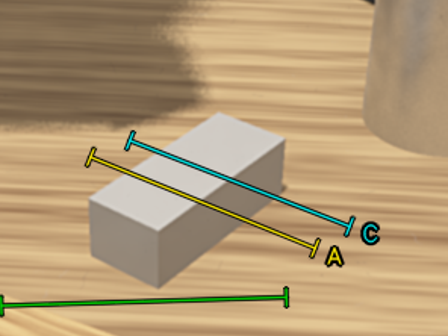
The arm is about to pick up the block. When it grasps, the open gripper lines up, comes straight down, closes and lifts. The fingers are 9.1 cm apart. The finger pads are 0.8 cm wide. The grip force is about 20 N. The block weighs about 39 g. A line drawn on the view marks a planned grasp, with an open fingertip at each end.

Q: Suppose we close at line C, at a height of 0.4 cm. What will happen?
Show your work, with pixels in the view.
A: Open fingertips: [129, 140] and [349, 226]
Way in: clear.
The fingers overlap it by 1.9 cm from their tips.
Width at the pads: 2.7 cm
Once gripped, the pads press on it head-on.
Weight: about 39 g
Center of mass: [190, 196], 2.6 cm horizontally from the middle of where it's gripped
The pads can hold that.
Answer: It's held firmly, and lifts cleanly.
